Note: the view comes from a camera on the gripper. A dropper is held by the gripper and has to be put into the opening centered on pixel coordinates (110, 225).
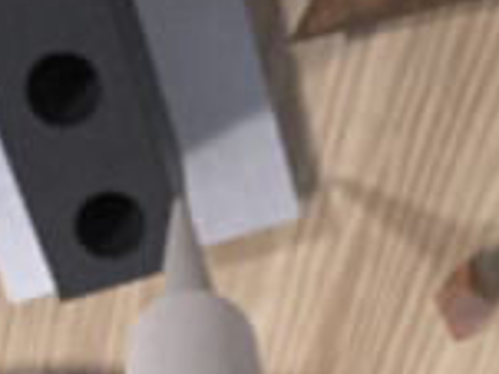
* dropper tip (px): (180,204)
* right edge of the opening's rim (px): (146,223)
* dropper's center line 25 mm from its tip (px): (185,267)
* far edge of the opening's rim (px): (112,259)
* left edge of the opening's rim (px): (73,228)
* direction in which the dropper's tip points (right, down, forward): [0.01, -0.59, 0.81]
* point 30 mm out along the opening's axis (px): (110,300)
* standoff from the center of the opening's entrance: 1.2 mm
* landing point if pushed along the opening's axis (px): (180,202)

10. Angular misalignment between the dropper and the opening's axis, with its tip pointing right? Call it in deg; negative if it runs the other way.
+1

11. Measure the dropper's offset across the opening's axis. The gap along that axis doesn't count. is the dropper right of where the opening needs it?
yes

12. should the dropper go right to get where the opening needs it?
no

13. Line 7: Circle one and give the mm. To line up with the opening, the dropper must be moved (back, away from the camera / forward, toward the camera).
Back, away from the camera, 3.7 mm

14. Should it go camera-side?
No.
